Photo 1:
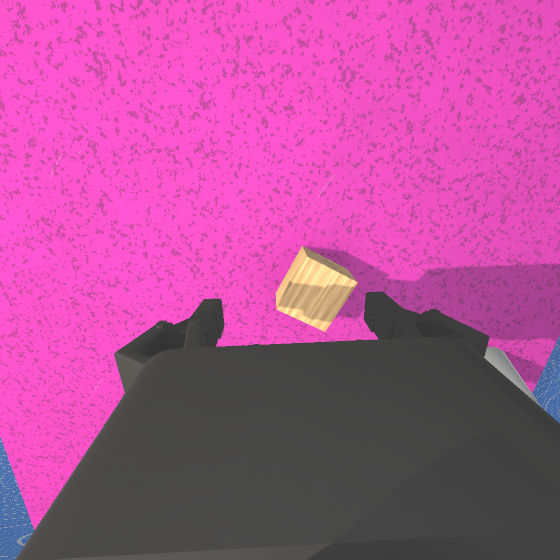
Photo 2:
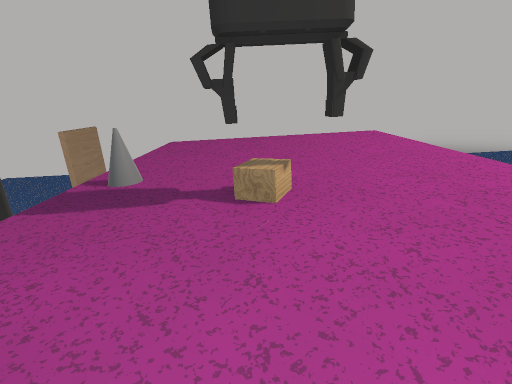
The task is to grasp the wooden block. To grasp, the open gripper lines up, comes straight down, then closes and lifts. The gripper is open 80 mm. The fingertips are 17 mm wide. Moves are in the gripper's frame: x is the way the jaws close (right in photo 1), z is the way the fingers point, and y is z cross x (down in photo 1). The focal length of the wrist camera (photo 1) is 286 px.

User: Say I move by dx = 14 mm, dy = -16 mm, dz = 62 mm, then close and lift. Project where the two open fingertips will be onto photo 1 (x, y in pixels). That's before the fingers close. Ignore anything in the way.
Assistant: [252, 253] and [359, 249]

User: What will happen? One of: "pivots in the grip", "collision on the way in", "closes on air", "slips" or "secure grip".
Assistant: slips
